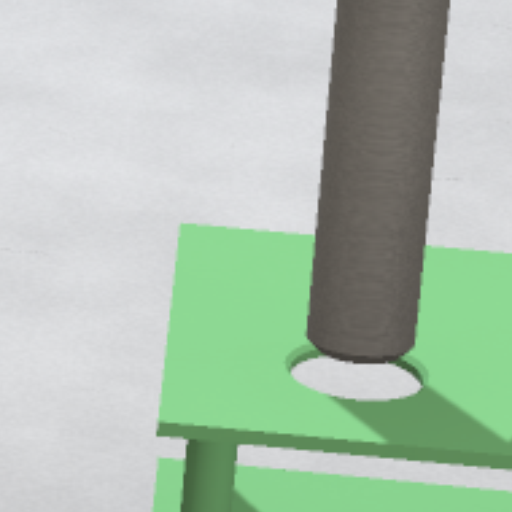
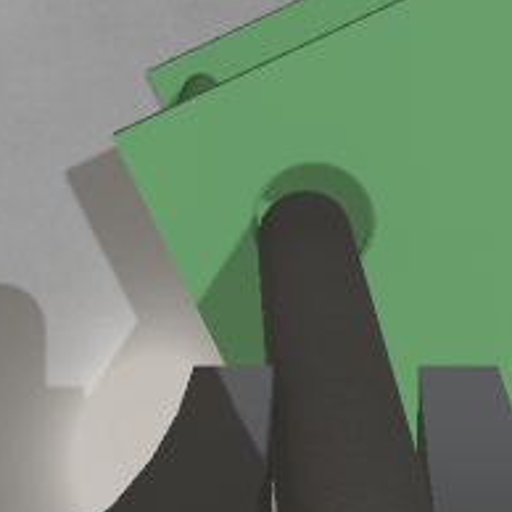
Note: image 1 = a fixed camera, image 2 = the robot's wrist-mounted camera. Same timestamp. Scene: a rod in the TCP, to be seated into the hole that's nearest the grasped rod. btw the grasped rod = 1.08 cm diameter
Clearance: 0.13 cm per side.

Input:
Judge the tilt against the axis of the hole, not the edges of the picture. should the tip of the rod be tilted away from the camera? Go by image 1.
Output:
yes
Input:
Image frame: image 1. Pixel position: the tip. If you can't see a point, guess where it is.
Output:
(359, 350)
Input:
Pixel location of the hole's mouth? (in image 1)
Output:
(356, 369)
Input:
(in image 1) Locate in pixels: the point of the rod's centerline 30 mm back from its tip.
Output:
(387, 57)
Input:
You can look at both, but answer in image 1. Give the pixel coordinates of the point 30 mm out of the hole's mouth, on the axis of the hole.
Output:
(389, 88)
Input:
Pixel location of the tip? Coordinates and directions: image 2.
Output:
(304, 234)
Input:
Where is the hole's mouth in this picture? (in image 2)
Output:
(313, 222)
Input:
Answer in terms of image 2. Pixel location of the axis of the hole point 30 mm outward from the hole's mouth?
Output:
(305, 340)
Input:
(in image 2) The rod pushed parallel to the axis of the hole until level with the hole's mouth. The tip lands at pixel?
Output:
(304, 226)
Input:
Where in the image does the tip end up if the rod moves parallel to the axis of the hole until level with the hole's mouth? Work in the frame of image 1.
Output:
(356, 374)
